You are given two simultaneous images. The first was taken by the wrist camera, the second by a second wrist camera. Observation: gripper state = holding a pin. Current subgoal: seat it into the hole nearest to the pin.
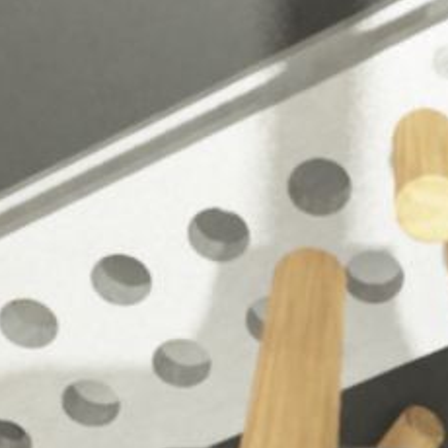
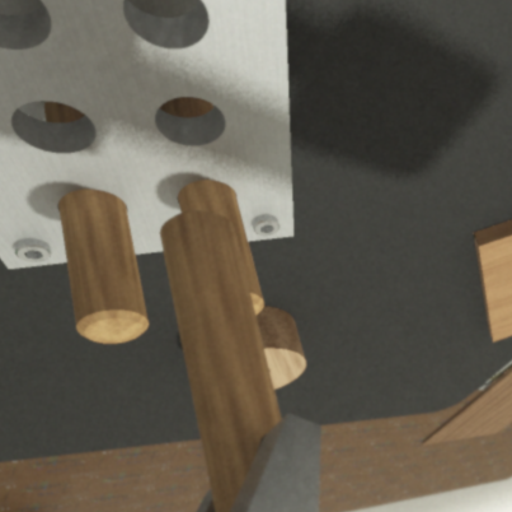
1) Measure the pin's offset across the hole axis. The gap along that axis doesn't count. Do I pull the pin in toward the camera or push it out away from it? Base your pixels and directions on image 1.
Pull it in toward the camera, 2.8 mm.

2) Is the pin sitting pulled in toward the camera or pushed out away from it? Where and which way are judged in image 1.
Pushed out away from the camera, 2.8 mm.
